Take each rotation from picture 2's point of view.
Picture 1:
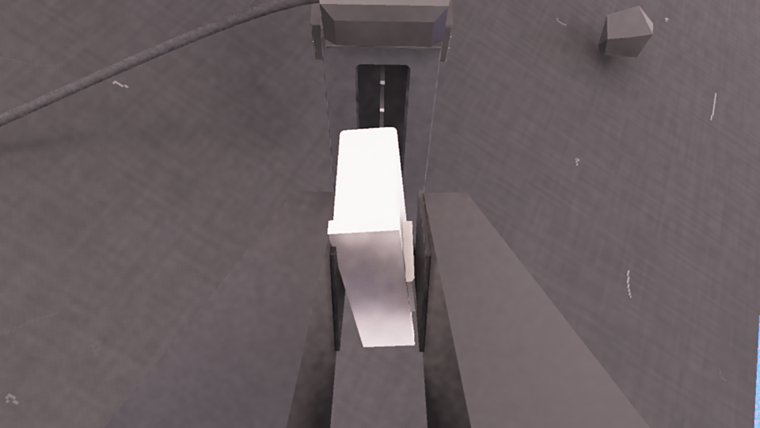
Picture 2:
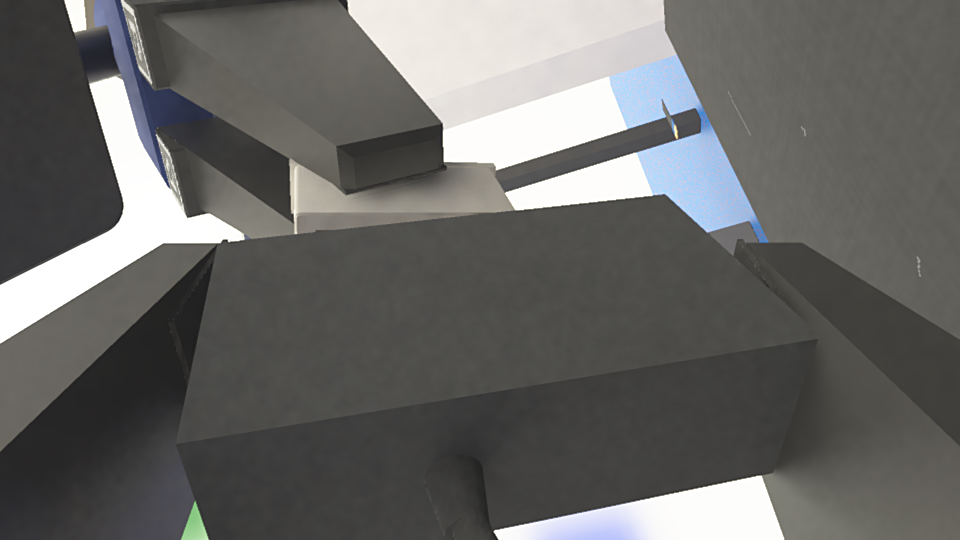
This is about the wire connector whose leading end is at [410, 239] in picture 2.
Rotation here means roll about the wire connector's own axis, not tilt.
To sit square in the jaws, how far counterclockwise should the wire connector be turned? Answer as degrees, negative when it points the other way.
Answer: 6.3
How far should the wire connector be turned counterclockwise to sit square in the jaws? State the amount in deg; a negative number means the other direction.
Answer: 6.3
